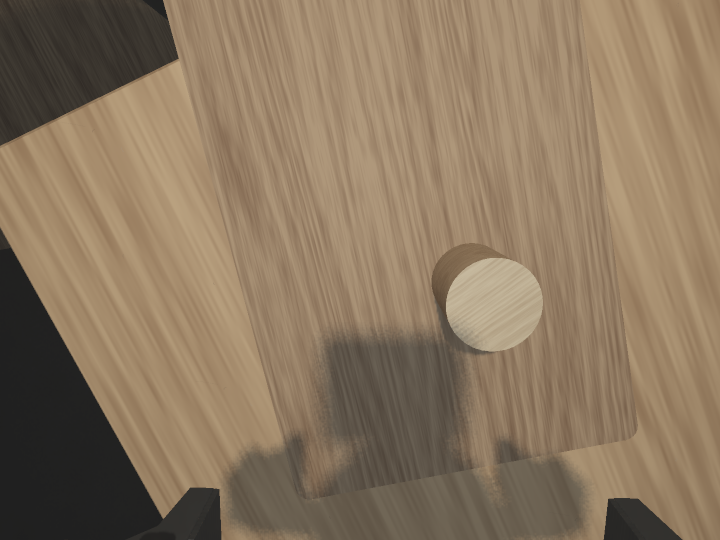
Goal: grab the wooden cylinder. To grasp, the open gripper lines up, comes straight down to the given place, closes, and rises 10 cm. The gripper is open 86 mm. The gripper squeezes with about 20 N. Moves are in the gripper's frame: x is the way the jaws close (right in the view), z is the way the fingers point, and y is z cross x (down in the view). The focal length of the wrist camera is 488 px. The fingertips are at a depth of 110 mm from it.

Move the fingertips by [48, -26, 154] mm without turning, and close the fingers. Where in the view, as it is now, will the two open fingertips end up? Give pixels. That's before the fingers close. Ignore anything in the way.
[398, 282] and [563, 285]

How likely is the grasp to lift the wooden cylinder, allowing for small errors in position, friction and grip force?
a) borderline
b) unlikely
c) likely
c
